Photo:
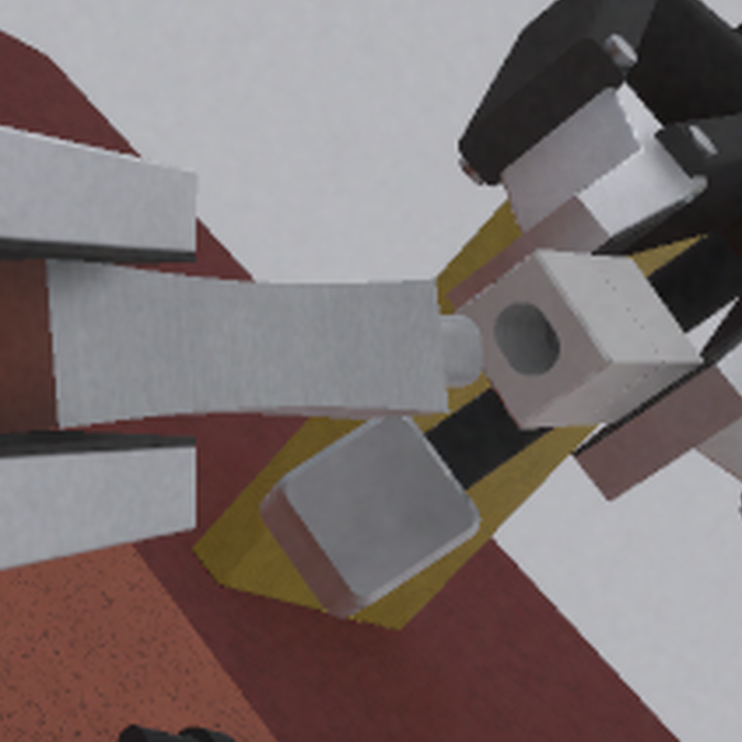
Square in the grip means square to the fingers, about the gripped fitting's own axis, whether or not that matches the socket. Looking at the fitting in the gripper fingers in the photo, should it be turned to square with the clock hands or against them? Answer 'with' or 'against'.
with

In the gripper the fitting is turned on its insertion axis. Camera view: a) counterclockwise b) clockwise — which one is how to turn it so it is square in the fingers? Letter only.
b

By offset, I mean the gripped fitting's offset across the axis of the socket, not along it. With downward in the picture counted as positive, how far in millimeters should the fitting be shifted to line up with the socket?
-1 mm

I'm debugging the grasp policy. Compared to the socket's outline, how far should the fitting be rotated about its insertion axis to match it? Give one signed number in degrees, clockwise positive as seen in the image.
-29°

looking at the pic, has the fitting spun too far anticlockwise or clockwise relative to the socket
clockwise

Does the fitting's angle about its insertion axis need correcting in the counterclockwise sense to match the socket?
Yes.
